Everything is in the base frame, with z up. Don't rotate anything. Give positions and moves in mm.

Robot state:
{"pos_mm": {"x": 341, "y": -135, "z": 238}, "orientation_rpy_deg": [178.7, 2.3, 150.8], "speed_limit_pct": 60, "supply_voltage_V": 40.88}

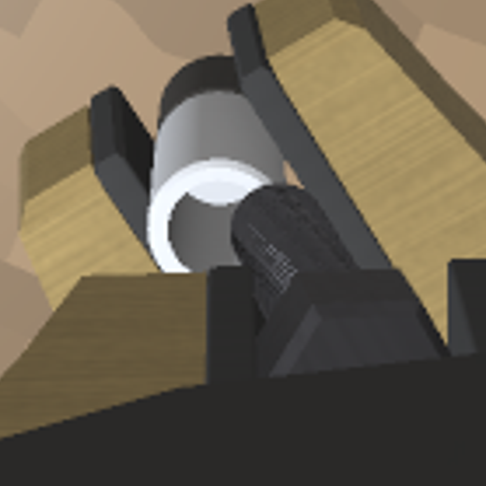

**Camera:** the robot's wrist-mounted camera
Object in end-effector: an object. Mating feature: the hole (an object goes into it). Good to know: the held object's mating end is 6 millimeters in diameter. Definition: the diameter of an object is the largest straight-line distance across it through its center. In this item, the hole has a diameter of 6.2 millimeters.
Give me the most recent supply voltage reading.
40.88 V

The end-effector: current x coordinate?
341 mm
